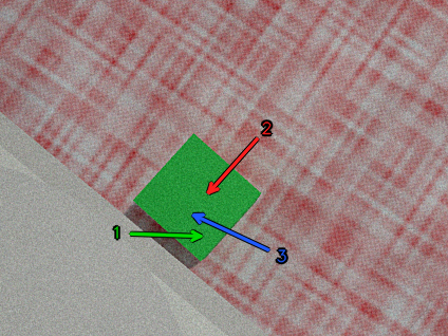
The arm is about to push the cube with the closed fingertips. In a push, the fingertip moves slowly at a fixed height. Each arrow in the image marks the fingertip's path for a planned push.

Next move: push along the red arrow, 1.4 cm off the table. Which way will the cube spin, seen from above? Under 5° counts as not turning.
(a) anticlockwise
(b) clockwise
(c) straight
c
